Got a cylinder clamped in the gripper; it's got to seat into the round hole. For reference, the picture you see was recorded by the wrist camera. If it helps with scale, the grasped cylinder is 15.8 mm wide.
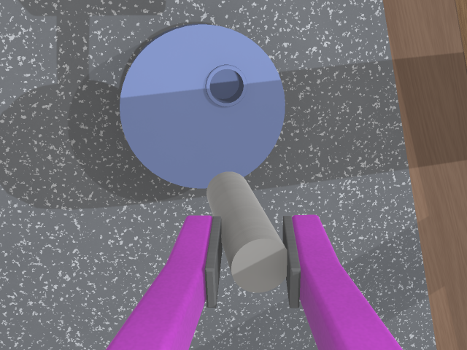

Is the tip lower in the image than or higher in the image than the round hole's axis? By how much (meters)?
lower, 0.0258 m
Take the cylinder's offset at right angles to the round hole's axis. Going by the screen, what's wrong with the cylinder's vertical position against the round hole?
It's low
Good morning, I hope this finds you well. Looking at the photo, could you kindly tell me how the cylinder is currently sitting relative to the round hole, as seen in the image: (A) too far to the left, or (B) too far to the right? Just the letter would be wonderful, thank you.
A
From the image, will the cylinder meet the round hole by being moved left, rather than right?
No
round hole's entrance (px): [226, 86]
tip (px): [227, 191]
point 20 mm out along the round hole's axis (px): [232, 92]
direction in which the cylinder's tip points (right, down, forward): [-0.18, -0.31, 0.93]
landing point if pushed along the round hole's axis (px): [204, 134]
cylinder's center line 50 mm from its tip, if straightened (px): [255, 259]
